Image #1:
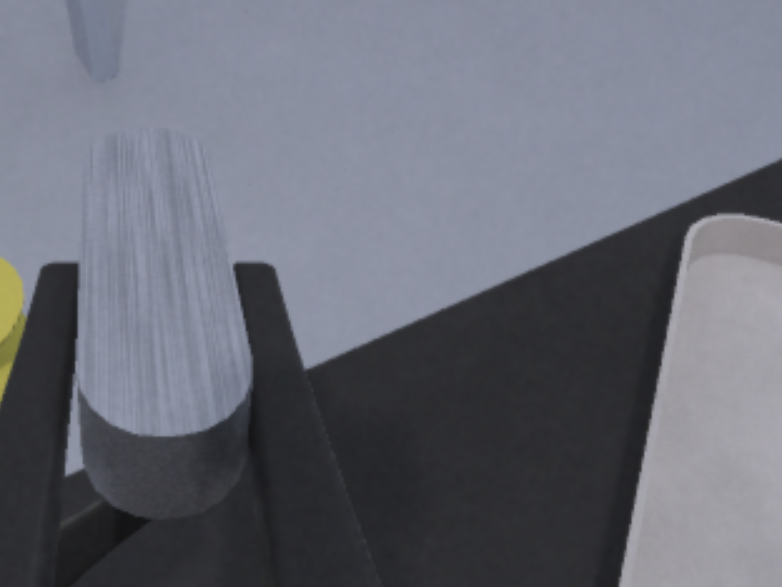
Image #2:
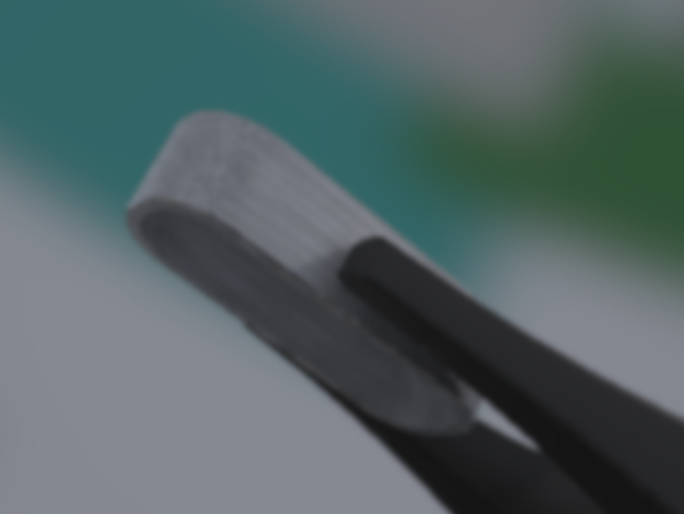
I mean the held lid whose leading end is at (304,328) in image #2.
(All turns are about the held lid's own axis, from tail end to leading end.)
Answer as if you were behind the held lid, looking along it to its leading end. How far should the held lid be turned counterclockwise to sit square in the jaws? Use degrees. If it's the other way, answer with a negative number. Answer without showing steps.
-4

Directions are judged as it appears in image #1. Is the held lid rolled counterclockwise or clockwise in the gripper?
counterclockwise
